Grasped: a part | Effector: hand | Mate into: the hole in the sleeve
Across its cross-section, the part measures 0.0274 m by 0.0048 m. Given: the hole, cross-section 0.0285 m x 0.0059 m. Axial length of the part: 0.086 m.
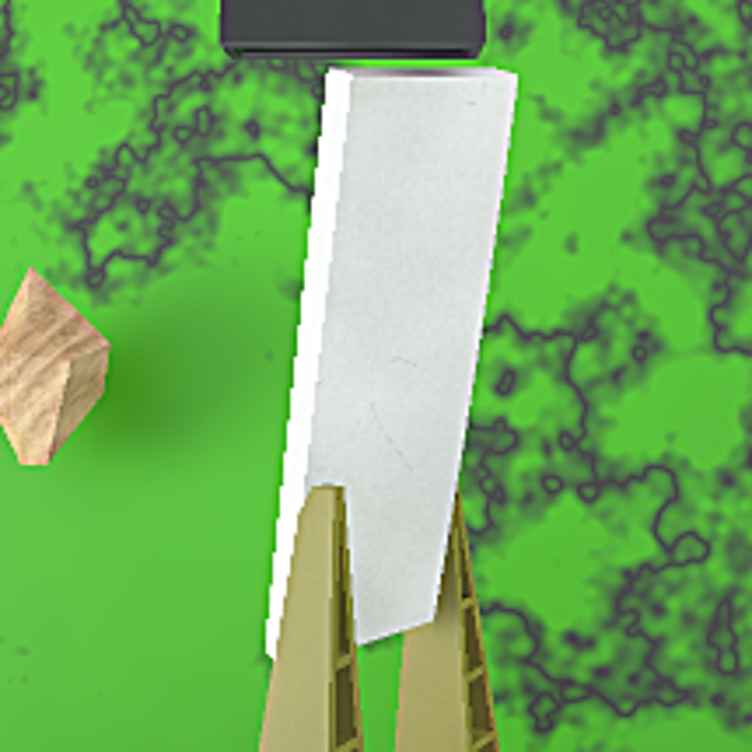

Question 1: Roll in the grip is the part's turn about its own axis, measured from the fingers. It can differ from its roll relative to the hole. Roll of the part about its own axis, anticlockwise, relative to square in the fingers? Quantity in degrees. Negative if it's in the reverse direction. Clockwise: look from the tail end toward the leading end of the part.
19
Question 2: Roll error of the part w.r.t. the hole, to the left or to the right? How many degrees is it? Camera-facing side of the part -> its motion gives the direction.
Right, 37°
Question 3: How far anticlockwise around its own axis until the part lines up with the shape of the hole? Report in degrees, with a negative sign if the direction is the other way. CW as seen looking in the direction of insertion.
37
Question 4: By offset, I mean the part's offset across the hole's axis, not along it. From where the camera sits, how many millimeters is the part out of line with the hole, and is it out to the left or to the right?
9.5 mm, to the right
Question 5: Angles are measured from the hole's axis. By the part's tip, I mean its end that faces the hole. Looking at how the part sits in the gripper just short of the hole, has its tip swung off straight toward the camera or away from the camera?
Its tip has swung 18° toward the camera.
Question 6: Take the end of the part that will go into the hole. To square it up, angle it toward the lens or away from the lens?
Away from the lens
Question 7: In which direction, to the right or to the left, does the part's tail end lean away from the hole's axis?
Left
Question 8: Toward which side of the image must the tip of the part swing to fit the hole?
Left
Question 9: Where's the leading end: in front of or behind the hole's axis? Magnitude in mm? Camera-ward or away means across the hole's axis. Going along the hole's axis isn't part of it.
Unclear from this view: somewhere between 0.0 mm and 11.0 mm behind. I'd look again from closer, or from another side.
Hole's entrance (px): (352, 53)
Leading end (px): (427, 71)
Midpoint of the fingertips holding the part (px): (384, 470)
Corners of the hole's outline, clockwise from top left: (238, 48), (466, 48), (463, 57), (242, 57)
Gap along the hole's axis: 2.1 mm
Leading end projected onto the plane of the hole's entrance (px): (427, 54)
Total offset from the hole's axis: 9.6 mm
